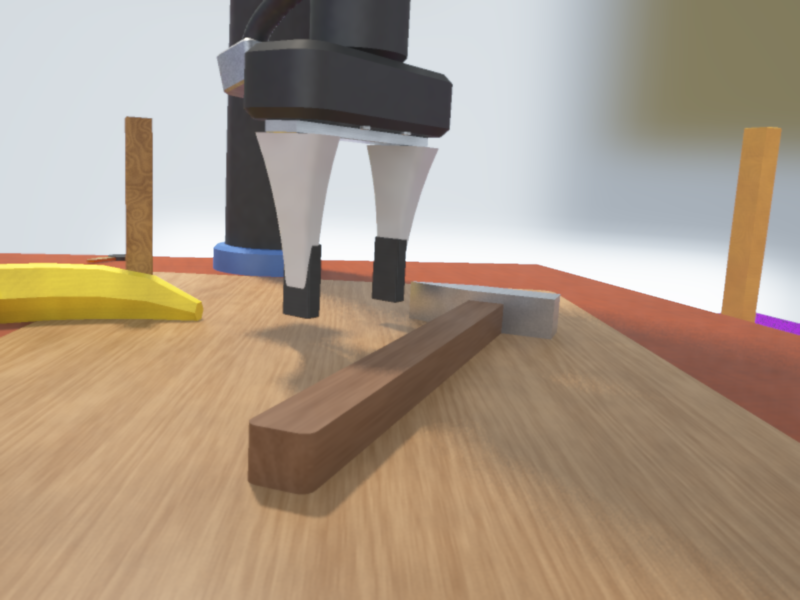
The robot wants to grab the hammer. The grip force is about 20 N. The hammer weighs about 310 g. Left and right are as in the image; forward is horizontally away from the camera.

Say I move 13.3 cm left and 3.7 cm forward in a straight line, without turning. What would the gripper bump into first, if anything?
The banana
